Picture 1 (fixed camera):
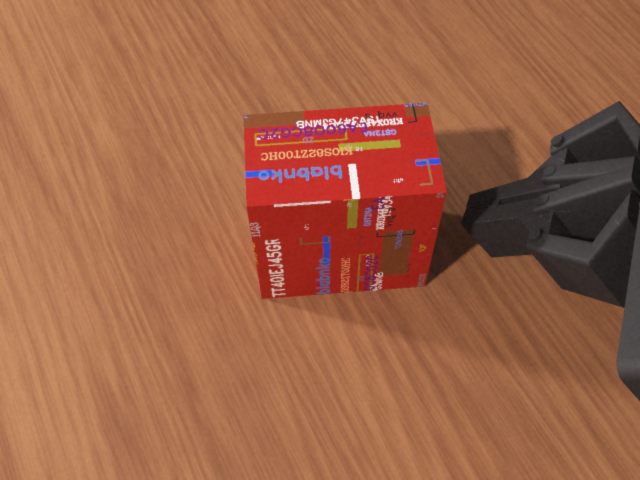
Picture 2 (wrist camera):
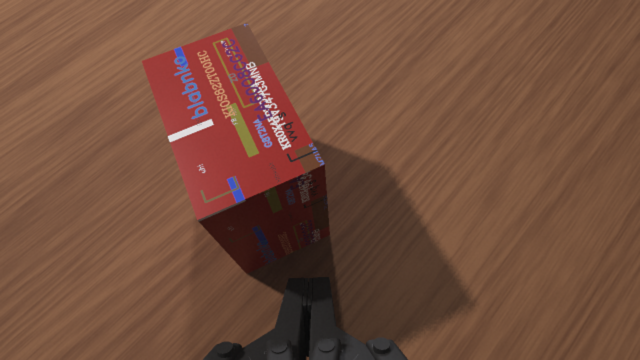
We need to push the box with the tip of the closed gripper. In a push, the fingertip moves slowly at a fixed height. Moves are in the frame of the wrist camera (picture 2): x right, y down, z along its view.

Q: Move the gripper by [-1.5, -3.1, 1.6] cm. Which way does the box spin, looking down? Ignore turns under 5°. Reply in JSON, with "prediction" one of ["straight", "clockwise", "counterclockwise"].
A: {"prediction": "straight"}

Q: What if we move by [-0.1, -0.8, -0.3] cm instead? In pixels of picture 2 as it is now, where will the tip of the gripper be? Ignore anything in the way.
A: [308, 283]

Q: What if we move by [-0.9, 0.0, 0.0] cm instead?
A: [285, 303]
